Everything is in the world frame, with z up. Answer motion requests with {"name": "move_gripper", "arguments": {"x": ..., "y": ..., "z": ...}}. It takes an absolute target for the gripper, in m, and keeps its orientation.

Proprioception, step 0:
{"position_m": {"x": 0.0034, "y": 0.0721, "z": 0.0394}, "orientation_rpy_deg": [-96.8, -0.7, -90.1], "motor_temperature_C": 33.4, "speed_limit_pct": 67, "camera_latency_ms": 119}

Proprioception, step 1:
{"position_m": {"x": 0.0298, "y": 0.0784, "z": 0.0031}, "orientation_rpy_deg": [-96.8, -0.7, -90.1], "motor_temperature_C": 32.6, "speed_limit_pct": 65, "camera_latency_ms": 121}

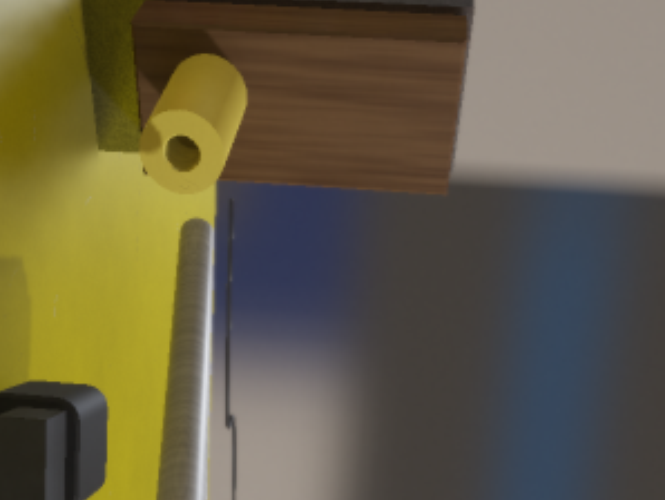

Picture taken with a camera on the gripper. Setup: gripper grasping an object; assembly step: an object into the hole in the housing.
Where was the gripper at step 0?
{"x": 0.0034, "y": 0.0721, "z": 0.0394}

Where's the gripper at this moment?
{"x": 0.0298, "y": 0.0784, "z": 0.0031}

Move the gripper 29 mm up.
{"name": "move_gripper", "arguments": {"x": 0.0298, "y": 0.0784, "z": 0.0321}}
